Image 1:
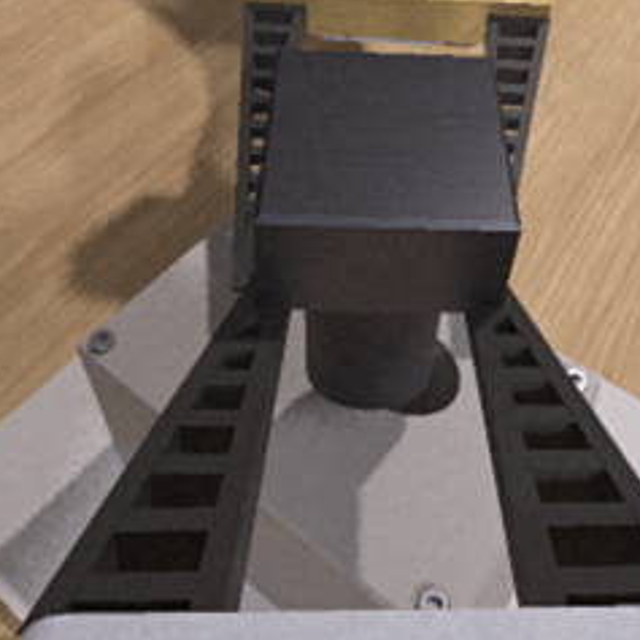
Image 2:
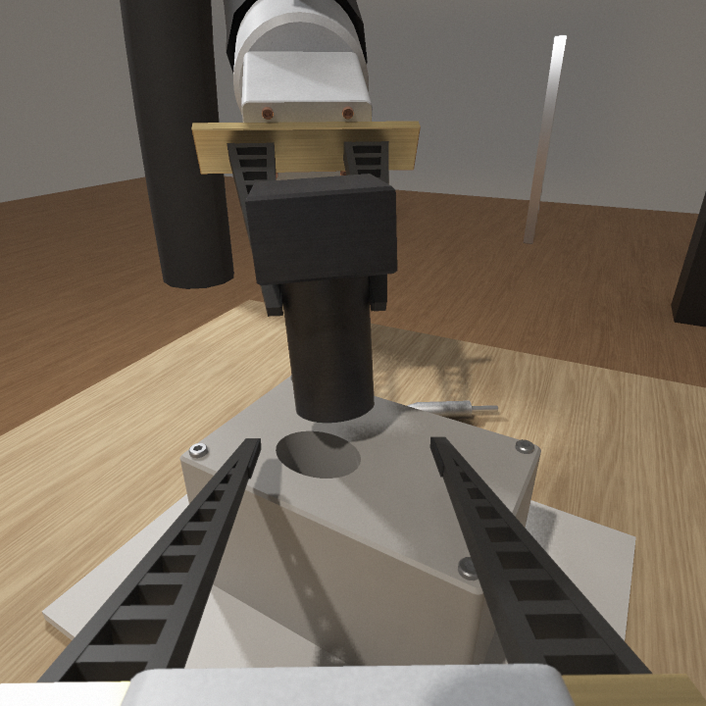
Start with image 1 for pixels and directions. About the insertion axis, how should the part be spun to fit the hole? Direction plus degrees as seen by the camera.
CW 37°

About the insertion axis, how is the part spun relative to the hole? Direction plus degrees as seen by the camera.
CCW 37°

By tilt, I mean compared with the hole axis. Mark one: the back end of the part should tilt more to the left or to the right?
left

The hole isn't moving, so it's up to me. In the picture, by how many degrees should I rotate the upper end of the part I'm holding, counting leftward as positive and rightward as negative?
3°

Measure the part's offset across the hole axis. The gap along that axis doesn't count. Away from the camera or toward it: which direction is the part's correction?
Away from the camera.

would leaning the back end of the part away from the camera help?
yes

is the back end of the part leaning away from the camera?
no

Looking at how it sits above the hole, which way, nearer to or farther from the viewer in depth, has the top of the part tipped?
Toward the viewer

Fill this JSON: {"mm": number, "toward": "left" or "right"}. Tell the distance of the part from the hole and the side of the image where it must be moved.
{"mm": 7.4, "toward": "right"}

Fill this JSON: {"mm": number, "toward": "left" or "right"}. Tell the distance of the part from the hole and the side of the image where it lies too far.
{"mm": 7.4, "toward": "left"}
